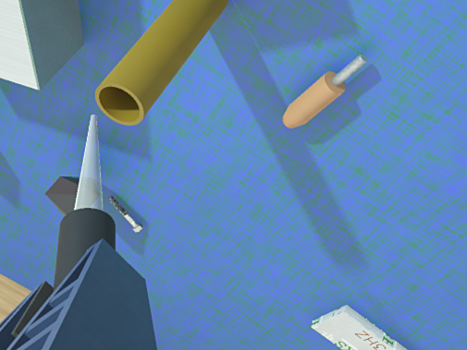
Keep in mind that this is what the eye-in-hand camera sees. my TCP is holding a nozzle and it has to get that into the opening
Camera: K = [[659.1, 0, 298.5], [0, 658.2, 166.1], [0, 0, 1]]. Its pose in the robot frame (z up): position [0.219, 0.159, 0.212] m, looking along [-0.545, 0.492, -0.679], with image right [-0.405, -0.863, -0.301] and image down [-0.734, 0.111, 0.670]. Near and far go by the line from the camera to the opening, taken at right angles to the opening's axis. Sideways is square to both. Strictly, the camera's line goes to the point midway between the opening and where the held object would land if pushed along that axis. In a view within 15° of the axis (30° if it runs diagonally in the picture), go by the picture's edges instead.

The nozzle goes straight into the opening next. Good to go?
No. Swing the nozzle's tail end 19° to the left and 23° further from the camera, pivoting on its tip. Move the nozzle 4 mm to the right. Then guide it straight in.
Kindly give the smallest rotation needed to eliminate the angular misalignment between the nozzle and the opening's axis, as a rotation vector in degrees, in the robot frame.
[-29, 8, 0]
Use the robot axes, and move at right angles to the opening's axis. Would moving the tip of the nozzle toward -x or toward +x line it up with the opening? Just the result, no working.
-x
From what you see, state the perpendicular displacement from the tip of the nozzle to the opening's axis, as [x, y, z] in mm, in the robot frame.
[-3.5, -1.2, 0.0]
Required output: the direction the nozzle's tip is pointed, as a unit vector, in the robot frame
[0.13, 0.48, -0.87]
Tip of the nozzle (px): (93, 116)
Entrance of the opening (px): (119, 104)
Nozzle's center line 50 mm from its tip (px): (87, 229)
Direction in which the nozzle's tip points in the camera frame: [-0.20, -0.63, 0.75]
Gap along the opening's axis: 10 mm
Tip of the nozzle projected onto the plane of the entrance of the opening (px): (110, 96)
